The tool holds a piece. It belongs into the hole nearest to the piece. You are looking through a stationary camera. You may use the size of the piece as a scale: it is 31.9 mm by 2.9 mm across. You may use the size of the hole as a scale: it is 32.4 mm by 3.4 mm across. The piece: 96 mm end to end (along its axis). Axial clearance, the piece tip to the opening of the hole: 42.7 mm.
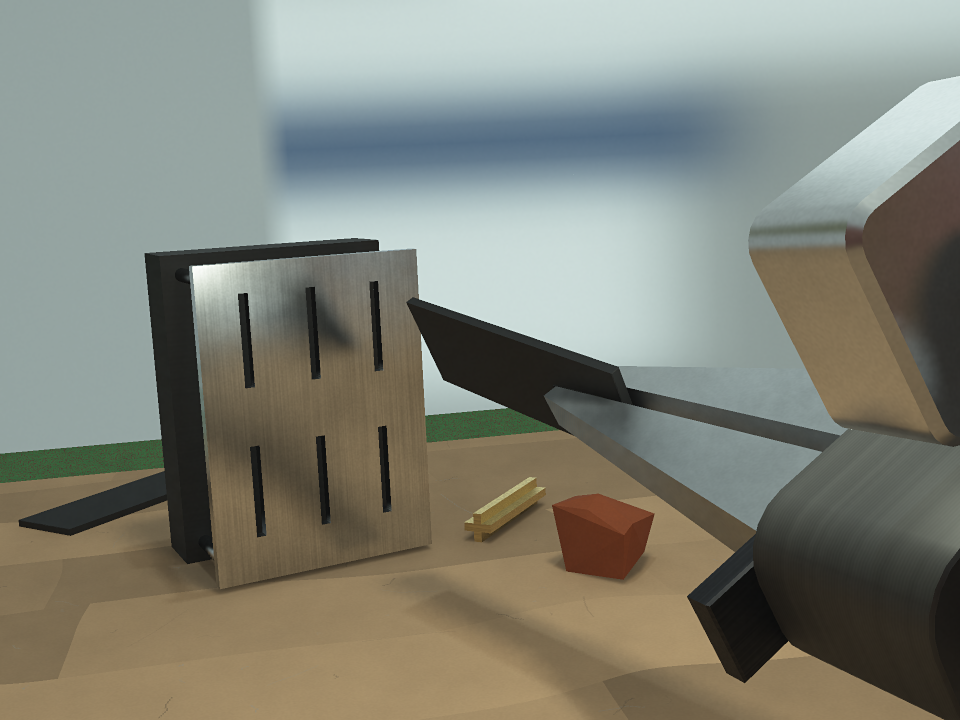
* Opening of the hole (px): x=376, y=326
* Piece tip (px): x=428, y=339
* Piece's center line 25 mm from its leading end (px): x=473, y=356
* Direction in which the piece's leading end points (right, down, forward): [-0.59, -0.23, 0.77]
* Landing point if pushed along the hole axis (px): x=376, y=326
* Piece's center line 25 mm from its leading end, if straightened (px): x=463, y=348
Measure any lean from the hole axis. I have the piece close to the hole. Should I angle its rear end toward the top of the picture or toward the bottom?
Top
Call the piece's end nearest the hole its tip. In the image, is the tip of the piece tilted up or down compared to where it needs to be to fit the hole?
up
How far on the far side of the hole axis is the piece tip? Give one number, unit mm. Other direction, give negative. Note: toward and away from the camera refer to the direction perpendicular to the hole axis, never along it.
-0.1
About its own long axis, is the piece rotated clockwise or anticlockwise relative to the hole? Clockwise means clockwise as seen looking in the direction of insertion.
Anticlockwise
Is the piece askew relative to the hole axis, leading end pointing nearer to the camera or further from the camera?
Nearer
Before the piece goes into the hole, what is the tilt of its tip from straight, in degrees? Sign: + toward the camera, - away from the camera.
+10°
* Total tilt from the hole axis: 11°
